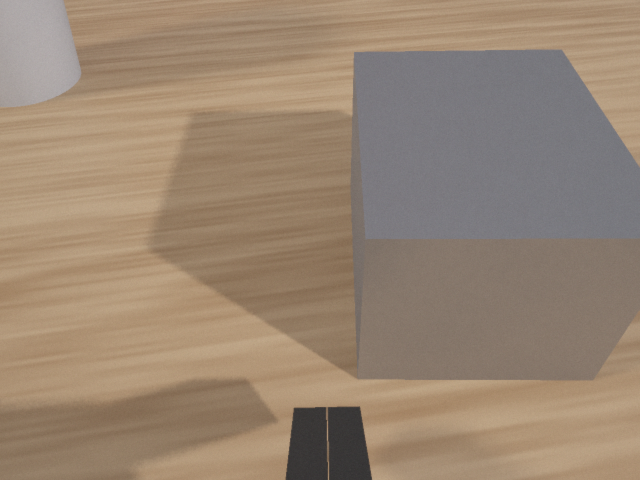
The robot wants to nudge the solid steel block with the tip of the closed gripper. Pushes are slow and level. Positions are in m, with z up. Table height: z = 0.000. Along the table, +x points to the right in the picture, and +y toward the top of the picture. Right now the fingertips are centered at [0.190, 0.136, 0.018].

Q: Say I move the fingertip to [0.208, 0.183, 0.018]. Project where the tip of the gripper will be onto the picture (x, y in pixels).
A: [390, 257]

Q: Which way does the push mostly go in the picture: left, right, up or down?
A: up

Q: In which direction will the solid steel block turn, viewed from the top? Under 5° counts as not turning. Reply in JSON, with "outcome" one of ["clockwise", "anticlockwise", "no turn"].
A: {"outcome": "clockwise"}

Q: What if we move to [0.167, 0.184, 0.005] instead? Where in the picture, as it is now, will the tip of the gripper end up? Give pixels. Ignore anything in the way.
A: [243, 288]

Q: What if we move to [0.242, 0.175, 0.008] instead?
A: [517, 301]
